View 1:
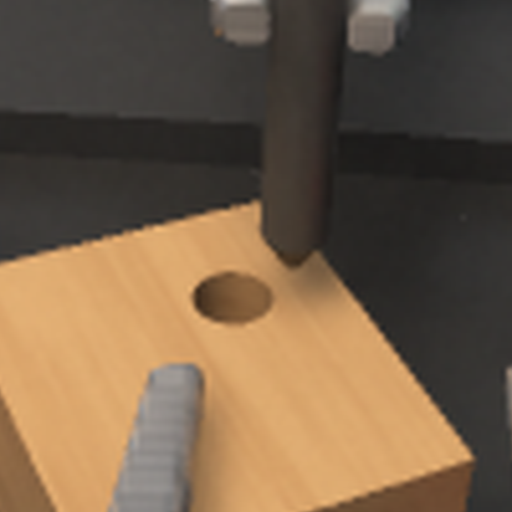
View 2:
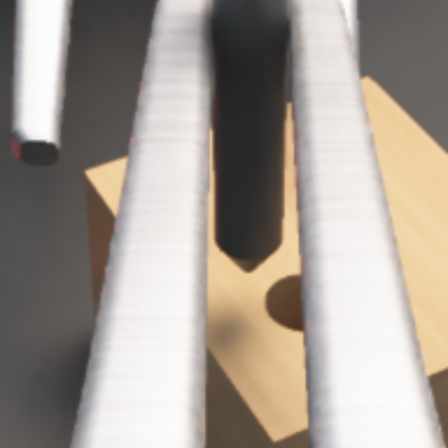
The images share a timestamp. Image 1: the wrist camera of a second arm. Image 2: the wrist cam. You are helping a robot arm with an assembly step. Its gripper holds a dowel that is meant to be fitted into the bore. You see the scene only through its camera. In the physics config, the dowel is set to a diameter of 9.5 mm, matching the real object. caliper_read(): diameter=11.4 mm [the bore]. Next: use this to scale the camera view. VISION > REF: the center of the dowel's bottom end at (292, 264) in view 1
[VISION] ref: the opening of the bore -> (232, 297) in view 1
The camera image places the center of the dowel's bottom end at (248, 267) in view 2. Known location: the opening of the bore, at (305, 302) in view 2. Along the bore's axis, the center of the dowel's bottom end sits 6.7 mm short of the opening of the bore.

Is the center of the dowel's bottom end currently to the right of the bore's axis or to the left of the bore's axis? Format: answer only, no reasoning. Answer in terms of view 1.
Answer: right
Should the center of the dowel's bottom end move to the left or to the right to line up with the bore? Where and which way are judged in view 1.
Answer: left
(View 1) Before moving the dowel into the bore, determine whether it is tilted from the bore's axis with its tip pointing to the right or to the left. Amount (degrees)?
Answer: 0°
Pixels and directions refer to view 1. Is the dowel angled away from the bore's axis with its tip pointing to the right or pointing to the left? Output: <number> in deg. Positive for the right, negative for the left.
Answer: 0
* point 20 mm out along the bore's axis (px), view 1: (237, 181)
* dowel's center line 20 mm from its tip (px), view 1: (300, 144)
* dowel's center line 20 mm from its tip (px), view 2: (249, 153)
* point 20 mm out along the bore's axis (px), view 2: (309, 192)
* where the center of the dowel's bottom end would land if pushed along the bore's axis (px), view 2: (248, 302)
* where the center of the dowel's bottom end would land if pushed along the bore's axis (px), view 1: (289, 301)
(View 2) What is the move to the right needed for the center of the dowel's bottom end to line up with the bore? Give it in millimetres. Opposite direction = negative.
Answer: 8
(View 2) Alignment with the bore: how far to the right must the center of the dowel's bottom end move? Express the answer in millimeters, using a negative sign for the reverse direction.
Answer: 8
